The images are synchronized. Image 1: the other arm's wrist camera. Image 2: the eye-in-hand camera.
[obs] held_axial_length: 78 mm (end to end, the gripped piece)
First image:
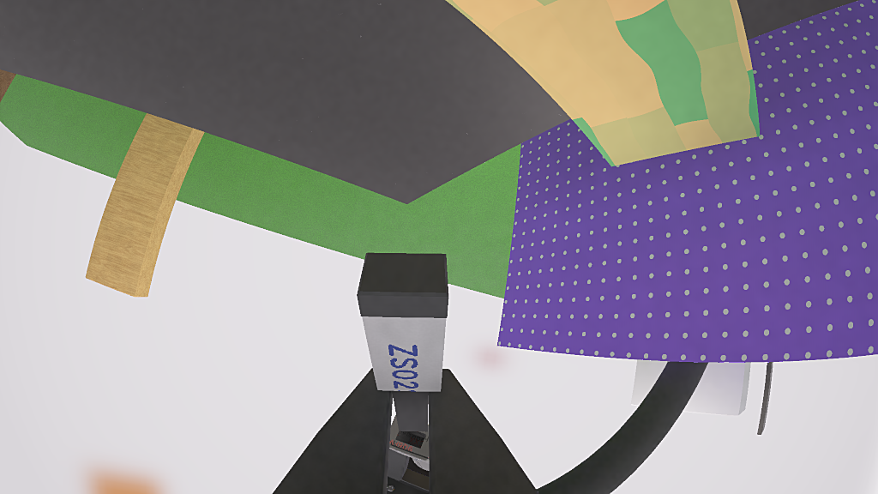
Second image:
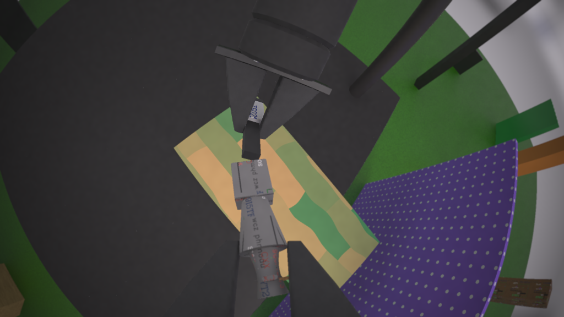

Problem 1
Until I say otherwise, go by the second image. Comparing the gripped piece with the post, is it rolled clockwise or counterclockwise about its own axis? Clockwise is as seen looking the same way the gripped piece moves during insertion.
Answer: counterclockwise

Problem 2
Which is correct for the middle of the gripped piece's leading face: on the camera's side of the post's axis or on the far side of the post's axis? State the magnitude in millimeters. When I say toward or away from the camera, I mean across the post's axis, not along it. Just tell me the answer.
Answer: camera's side, 1.3 mm

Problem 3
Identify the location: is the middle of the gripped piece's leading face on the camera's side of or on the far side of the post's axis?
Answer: camera's side

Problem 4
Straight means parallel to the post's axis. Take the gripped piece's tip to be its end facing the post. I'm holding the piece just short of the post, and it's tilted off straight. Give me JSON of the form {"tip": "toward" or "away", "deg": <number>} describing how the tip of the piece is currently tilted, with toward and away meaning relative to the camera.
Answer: {"tip": "toward", "deg": 13}

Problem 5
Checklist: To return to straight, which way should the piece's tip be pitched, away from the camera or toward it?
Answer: The tip should be pitched 13° away from the camera.

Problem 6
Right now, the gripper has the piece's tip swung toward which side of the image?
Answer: Left

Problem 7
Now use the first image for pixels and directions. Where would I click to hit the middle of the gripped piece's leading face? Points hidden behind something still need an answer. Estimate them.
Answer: [410, 437]

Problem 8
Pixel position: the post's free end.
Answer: [413, 424]

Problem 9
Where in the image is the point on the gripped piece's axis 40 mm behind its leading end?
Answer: [427, 449]

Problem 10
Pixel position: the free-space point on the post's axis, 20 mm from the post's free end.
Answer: [414, 439]

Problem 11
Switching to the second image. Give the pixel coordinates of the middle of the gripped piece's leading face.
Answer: [249, 168]

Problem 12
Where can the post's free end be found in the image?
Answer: [251, 156]

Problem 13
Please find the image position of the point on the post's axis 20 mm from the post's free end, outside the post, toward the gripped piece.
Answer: [251, 176]

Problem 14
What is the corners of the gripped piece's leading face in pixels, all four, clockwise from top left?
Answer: [230, 162], [266, 158], [265, 173], [233, 177]

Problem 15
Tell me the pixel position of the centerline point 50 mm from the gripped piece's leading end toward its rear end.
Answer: [262, 244]

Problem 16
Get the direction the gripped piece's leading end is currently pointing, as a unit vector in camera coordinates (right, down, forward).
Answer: [-0.21, -0.79, 0.58]

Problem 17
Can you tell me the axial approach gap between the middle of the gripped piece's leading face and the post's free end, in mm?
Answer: 13.8 mm

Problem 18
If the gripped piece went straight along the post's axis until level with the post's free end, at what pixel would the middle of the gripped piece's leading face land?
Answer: [249, 154]

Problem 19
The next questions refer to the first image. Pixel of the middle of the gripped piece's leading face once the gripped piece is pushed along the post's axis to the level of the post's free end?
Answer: [409, 425]

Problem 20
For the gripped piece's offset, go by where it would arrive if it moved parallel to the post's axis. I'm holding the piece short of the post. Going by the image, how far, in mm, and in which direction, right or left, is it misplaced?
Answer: 1.8 mm, left

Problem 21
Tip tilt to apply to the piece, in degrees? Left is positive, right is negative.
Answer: -12°

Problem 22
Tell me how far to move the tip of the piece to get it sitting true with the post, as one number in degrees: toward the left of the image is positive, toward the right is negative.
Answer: -12°
